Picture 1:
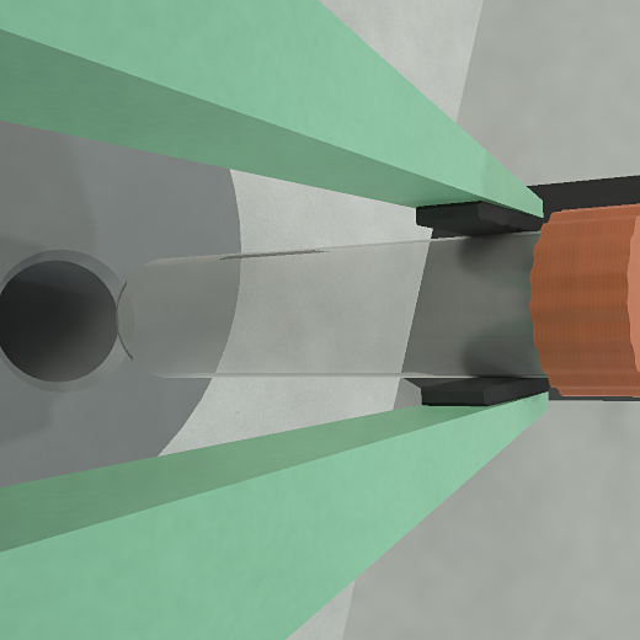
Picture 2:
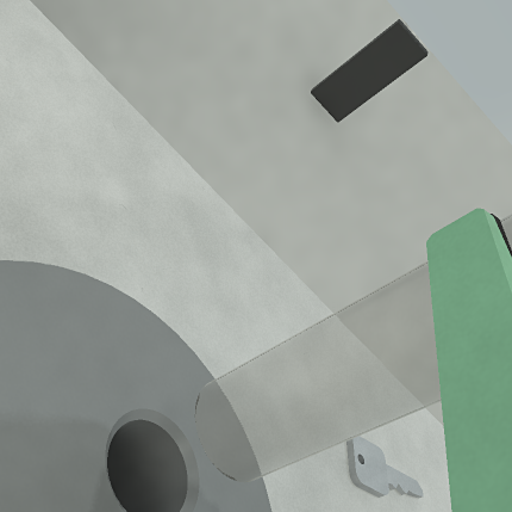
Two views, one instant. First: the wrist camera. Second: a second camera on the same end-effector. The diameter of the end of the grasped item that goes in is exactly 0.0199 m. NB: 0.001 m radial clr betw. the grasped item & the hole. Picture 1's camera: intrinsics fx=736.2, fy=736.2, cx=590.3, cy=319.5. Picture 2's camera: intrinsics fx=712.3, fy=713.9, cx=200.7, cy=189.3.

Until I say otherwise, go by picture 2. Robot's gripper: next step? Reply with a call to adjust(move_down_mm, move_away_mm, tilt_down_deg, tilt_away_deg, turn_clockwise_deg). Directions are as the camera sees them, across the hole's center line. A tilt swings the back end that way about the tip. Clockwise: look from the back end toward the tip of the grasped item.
adjust(0.0, -0.2, 0, 0, 0)
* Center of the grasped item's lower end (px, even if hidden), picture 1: x=167, y=318
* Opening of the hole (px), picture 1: x=68, y=320
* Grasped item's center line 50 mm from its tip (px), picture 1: x=425, y=308
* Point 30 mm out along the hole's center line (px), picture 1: x=196, y=316
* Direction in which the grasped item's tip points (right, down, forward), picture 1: [-0.94, 0.03, 0.34]
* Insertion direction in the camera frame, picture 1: [-0.94, 0.03, 0.34]
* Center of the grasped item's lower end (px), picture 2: x=230, y=430
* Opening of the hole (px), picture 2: x=154, y=467
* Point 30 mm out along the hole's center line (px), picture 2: x=252, y=419
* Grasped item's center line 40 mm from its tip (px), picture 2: x=395, y=349
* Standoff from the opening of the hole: 0.0236 m
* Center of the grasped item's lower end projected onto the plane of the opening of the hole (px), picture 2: x=154, y=467
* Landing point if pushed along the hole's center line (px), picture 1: x=68, y=321
